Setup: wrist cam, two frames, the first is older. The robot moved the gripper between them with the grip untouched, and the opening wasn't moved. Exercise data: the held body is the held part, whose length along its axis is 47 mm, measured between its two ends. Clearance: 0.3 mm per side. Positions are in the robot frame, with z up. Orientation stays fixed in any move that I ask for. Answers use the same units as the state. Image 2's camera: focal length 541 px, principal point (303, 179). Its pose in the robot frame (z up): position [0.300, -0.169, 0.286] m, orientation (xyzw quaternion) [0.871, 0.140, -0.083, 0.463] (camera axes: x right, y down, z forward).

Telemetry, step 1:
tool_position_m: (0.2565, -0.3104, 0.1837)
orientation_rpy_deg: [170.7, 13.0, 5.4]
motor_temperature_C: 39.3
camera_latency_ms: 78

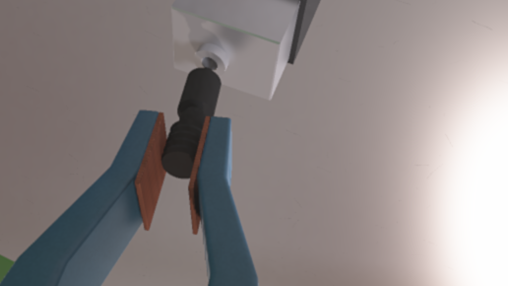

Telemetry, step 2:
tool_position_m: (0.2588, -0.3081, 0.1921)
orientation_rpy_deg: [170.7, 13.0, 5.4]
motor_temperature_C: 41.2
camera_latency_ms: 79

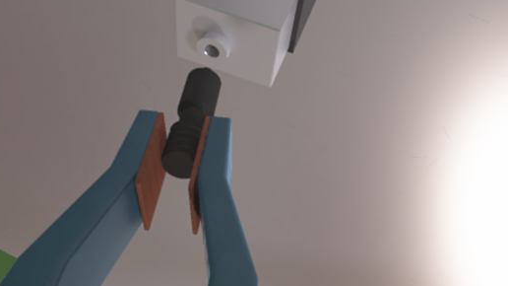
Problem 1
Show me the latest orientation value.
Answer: [170.7, 13.0, 5.4]
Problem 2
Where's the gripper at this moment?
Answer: (0.2588, -0.3081, 0.1921)
